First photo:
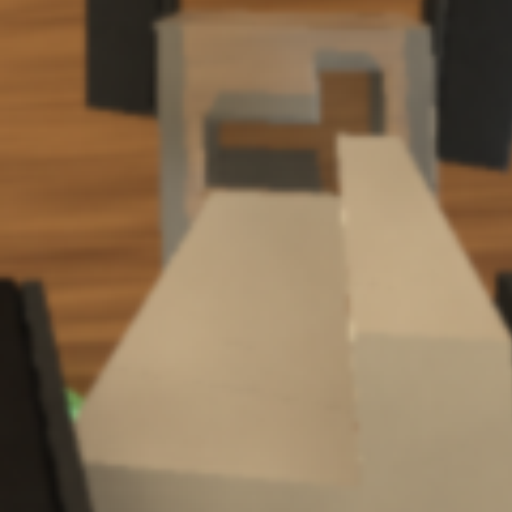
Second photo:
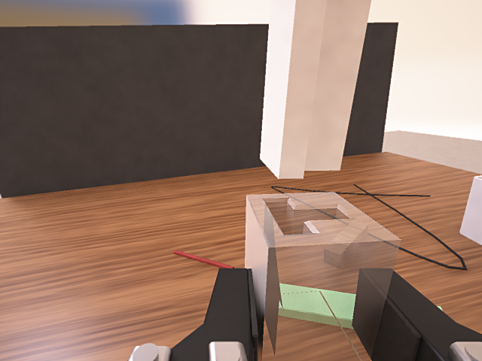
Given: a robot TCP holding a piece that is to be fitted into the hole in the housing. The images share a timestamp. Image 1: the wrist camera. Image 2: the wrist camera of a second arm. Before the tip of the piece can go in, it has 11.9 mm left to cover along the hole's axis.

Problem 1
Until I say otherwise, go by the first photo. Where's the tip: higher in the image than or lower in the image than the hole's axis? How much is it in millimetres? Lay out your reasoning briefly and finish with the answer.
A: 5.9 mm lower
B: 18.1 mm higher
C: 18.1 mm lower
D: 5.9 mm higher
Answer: Tip at (308, 227), hole at (294, 158)
Gap along the axis ≈ 11.9 mm
Pushed straight in, it lands at (307, 209)
Its miss has a component of 50.3 px toward the bottom of the picture
Scale that way ≈ 8.51 px/mm
Offset = 50.3 / 8.51 = 5.9 mm
Final answer: A
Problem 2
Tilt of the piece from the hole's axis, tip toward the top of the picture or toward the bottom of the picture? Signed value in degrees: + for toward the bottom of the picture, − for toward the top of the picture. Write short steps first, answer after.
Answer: Tip at (308, 227)
50 mm back along its center line: (300, 323)
If it were straight, that would be at (314, 344)
The difference has a component of 19.6 px toward the top of the picture
At about 13.31 px/mm, that's 19.6 / 13.31 = 1.5 mm
Its rear end leans asin(1.5 / 50) = 2° that way, so its tip points toward the bottom of the picture
Final answer: +2
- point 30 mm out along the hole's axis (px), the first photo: (294, 199)
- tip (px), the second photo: (301, 167)
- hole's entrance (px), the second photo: (309, 212)
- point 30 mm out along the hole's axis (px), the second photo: (321, 102)
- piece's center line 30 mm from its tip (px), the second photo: (316, 53)
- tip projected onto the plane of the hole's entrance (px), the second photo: (297, 204)
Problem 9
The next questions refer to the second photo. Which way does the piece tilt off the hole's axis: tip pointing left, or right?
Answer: left
